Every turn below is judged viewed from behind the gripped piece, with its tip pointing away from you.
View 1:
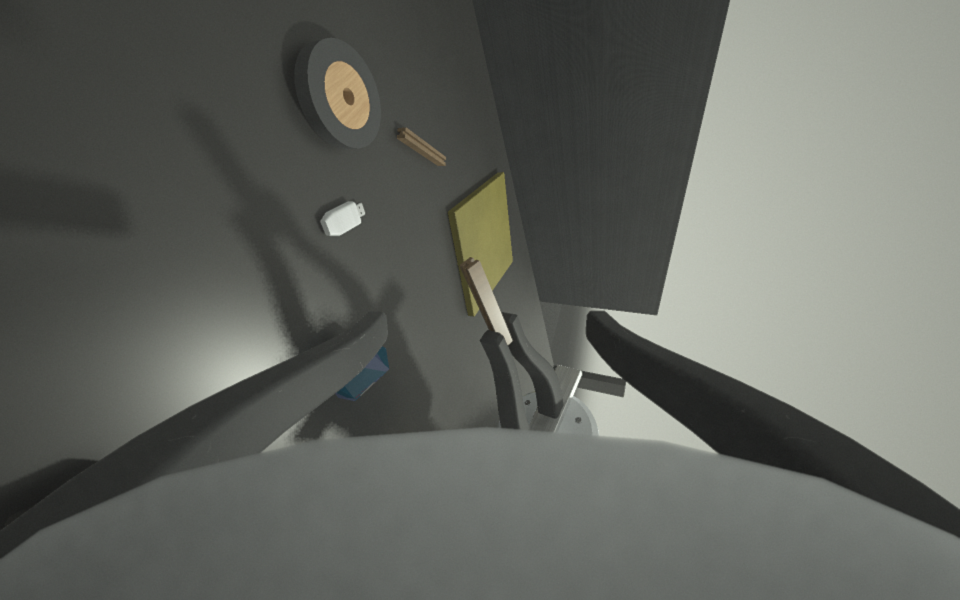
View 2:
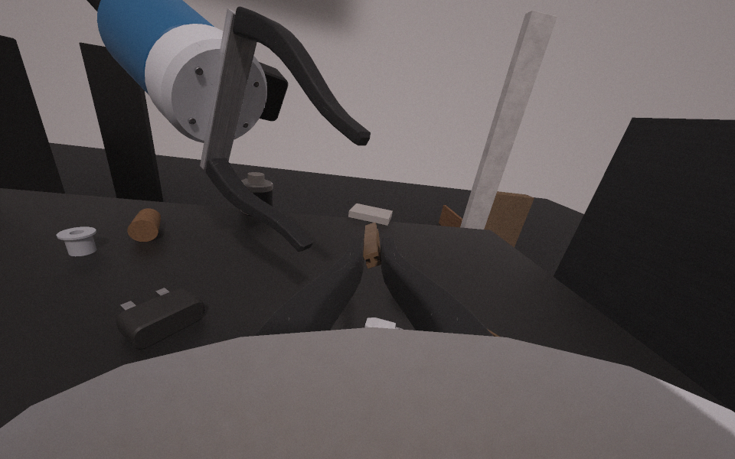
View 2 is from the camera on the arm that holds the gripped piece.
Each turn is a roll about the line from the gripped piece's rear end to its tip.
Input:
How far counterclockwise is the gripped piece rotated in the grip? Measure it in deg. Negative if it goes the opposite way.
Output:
+18.1
